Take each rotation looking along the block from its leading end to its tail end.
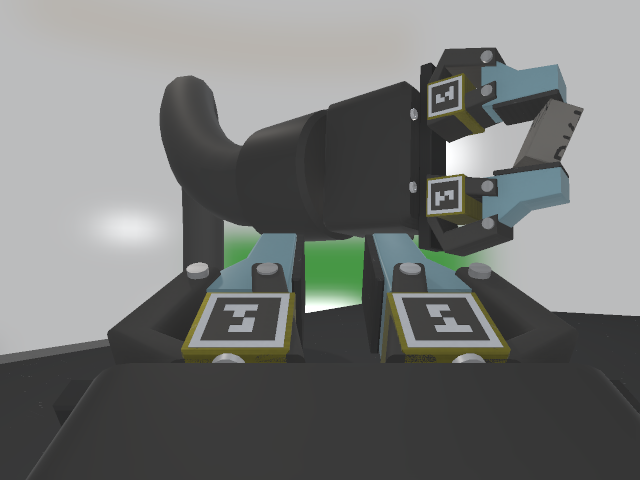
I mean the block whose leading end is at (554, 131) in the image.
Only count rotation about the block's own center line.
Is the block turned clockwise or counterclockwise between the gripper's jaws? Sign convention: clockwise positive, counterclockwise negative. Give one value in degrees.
23
